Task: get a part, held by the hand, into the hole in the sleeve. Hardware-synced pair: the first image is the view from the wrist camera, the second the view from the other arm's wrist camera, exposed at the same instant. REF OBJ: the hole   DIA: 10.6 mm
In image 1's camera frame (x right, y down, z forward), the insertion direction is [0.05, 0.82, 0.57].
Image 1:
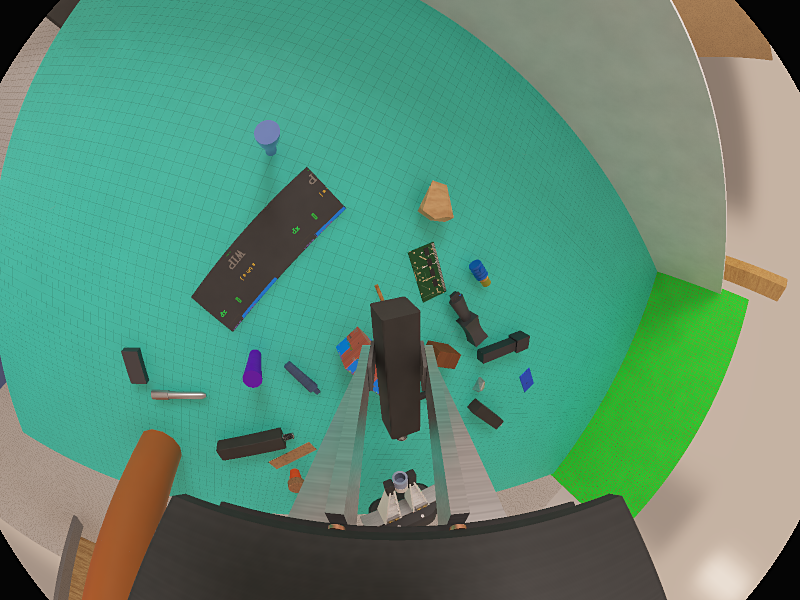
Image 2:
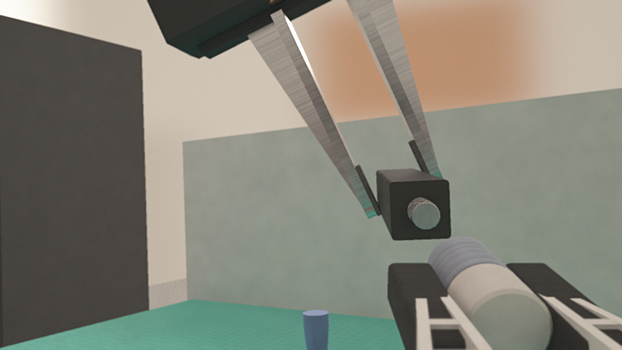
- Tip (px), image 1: (401, 436)
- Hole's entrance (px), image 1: (399, 477)
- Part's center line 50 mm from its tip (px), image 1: (398, 391)
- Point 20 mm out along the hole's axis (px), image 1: (398, 470)
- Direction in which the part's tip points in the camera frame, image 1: [0.04, 0.89, 0.45]
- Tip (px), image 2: (426, 215)
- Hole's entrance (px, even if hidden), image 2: (460, 269)
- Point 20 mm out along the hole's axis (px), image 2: (438, 241)
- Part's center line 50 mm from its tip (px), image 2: (409, 200)
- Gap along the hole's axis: 69.6 mm
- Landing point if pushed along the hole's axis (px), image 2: (493, 297)
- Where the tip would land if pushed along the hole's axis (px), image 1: (404, 469)

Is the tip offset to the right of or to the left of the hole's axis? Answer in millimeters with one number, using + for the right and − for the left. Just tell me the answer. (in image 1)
+4.8

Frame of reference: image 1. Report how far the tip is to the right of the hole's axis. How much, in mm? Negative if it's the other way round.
+4.8

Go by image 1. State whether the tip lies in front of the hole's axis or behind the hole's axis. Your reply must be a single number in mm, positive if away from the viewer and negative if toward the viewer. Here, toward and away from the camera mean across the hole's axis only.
+8.9

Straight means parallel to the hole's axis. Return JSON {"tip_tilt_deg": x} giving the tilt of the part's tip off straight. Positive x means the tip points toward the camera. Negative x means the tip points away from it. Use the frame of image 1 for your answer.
{"tip_tilt_deg": 8}

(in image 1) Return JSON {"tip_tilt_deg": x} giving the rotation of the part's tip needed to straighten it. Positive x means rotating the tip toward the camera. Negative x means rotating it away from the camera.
{"tip_tilt_deg": -8}

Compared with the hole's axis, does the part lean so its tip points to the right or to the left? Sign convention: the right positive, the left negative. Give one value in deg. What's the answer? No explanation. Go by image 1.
-1
